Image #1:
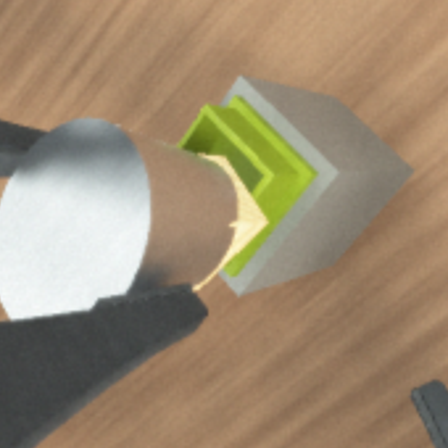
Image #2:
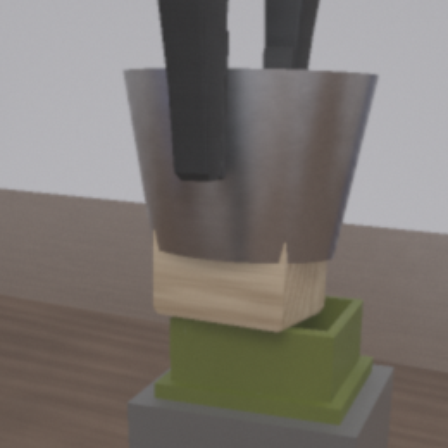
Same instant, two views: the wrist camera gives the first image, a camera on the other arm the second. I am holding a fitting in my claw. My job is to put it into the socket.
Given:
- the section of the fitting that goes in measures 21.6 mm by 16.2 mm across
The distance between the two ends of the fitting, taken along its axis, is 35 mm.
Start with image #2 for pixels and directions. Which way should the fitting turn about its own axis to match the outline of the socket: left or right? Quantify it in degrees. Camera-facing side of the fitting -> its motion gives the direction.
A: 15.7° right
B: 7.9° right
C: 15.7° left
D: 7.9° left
B
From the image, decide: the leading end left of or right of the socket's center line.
left
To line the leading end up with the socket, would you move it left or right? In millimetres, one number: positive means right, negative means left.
4.8
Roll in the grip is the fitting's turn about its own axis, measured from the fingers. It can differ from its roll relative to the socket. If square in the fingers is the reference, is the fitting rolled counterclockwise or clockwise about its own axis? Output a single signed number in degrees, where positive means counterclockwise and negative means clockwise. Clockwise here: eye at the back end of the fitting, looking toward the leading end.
-7.9
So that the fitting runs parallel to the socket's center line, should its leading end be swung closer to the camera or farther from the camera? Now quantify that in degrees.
farther, 3.8°
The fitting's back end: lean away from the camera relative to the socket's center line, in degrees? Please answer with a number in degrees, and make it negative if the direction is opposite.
3.8
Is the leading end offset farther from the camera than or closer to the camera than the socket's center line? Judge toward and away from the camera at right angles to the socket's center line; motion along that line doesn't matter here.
closer
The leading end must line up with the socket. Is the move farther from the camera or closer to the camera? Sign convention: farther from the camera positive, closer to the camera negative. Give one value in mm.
6.1
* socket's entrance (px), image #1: x=201, y=189
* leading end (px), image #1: x=214, y=224
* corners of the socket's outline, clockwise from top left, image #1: x=205, y=113, x=264, y=175, x=198, y=262, x=145, y=201
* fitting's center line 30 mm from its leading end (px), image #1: x=92, y=230
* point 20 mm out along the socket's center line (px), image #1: x=130, y=192
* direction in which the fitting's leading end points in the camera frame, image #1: [0.50, -0.02, 0.87]
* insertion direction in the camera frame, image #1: [0.45, -0.06, 0.89]
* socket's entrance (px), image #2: x=269, y=307
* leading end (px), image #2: x=239, y=312
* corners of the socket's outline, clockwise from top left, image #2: x=180, y=314, x=221, y=286, x=353, y=300, x=327, y=331
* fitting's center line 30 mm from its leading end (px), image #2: x=246, y=111
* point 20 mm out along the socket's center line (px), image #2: x=272, y=182
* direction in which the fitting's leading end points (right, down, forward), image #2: [-0.03, 0.95, 0.30]
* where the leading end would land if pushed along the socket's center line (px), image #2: x=239, y=317
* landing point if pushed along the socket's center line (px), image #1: x=217, y=223
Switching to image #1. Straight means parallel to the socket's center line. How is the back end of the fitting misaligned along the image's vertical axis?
Tilted up
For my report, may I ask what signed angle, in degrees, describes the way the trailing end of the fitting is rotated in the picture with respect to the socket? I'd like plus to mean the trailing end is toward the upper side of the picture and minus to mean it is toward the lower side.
+2.9°
